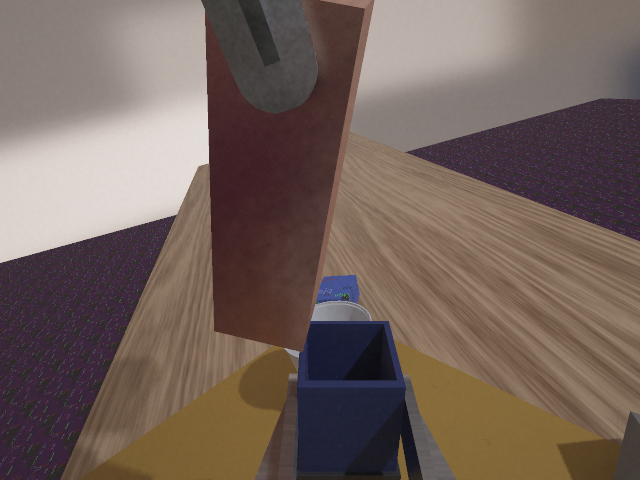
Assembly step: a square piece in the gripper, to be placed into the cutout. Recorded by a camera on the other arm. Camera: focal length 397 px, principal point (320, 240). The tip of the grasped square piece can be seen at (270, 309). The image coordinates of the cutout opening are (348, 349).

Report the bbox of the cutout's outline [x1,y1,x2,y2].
[304, 324, 397, 380]

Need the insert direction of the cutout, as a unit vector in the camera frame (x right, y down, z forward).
[0.00, 0.91, 0.42]

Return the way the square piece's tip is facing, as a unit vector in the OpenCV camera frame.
[-0.14, 0.79, 0.59]

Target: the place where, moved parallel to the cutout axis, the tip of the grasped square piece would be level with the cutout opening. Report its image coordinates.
(272, 341)

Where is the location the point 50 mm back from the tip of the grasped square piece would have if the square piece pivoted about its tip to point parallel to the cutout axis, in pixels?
(261, 159)

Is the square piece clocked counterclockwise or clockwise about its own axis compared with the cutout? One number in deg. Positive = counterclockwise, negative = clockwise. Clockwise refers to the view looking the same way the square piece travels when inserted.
-9

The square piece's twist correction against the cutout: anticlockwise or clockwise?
The twist correction is anticlockwise.

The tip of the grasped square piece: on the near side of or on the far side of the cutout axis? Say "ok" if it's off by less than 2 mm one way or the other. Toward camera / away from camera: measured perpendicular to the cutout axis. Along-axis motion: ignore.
far side

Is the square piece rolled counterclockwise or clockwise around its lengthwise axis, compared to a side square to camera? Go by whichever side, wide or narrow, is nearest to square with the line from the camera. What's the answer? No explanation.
clockwise

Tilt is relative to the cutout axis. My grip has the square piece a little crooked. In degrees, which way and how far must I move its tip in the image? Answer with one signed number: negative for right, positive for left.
-8°

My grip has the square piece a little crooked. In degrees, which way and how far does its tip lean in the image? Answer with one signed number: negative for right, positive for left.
8°

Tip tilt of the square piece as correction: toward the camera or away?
As correction, the tip should be tilted 12° toward the camera.

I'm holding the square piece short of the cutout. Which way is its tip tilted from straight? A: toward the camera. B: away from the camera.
B

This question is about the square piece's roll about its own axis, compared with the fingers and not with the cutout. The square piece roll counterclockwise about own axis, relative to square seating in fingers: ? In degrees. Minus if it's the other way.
-7
